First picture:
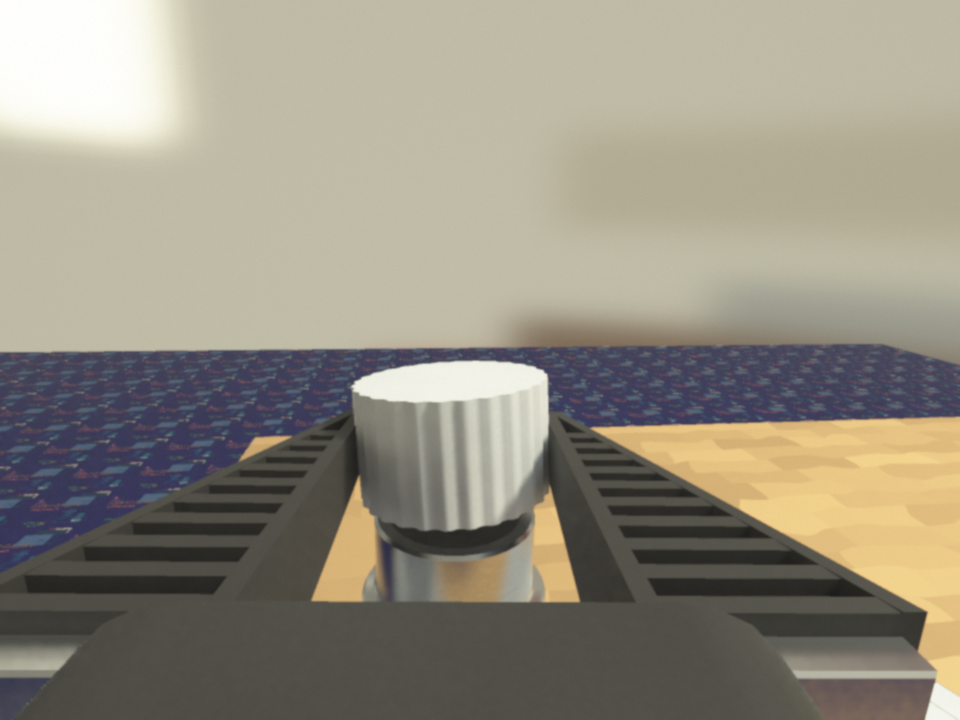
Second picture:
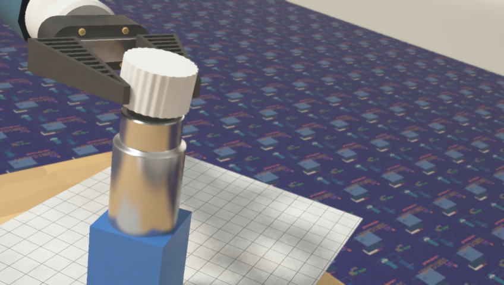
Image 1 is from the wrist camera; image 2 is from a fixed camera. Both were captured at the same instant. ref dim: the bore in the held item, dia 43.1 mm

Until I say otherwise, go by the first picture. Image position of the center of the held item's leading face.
(456, 486)

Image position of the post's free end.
(455, 510)

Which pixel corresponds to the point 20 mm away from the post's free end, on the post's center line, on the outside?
(455, 438)

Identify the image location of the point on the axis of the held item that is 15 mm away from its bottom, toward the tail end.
(453, 430)

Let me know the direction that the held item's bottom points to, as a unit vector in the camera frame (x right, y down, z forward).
[0.05, 0.98, 0.17]

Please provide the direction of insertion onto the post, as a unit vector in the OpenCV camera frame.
[-0.02, 0.97, 0.25]

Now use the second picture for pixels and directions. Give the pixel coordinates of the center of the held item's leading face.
(153, 101)

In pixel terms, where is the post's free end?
(152, 111)

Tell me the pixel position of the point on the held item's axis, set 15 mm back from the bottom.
(157, 81)

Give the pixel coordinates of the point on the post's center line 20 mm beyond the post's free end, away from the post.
(155, 83)

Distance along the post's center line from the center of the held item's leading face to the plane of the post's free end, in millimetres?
7 mm

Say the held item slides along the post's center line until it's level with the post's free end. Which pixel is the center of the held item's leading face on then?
(152, 111)

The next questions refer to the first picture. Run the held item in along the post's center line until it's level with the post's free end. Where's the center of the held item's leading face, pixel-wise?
(456, 510)

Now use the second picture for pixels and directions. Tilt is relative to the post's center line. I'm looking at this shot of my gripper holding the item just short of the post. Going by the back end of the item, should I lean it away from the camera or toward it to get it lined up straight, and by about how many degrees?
Away from the camera, 2°

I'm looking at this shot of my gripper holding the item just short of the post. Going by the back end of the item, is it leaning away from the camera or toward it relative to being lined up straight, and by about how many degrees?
Toward the camera, 2°

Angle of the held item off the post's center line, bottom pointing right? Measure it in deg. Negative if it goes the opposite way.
-6

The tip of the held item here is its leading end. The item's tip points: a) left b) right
a

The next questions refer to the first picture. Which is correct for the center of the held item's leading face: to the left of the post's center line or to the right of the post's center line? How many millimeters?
0 mm
